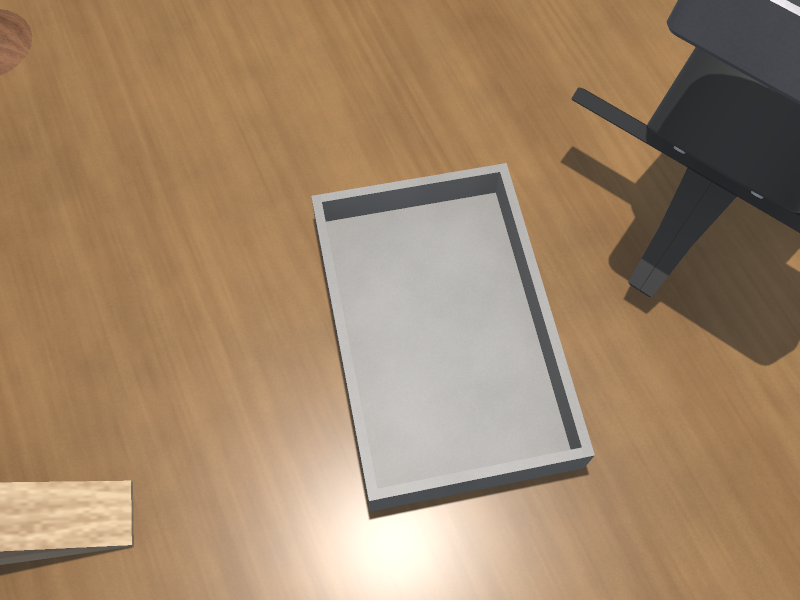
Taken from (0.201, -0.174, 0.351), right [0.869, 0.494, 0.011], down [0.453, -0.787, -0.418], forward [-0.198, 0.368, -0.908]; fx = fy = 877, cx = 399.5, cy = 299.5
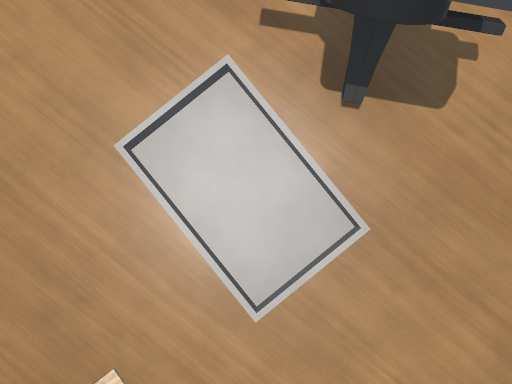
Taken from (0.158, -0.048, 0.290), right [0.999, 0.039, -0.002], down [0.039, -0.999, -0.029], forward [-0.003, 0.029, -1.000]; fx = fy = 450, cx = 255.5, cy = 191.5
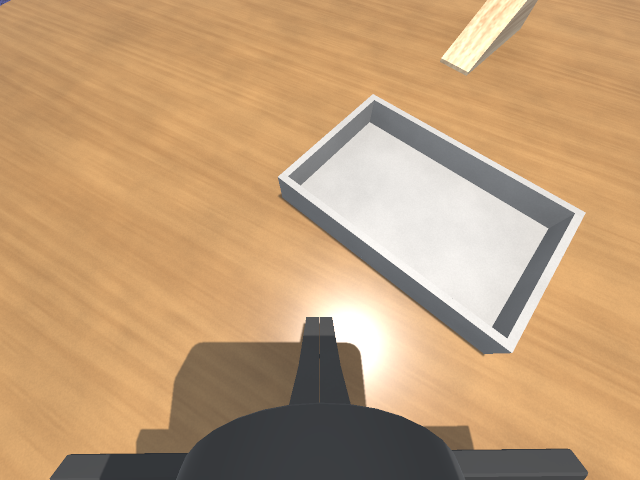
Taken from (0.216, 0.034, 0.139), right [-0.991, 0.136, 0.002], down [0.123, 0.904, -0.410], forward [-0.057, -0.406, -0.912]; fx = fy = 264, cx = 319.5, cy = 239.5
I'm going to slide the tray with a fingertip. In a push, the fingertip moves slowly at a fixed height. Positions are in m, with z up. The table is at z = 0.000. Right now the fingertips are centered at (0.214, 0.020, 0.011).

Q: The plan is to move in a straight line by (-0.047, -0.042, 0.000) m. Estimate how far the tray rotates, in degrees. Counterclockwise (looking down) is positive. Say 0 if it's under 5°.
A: 0

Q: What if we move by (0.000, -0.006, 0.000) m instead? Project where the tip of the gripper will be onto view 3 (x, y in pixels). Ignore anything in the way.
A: (317, 310)
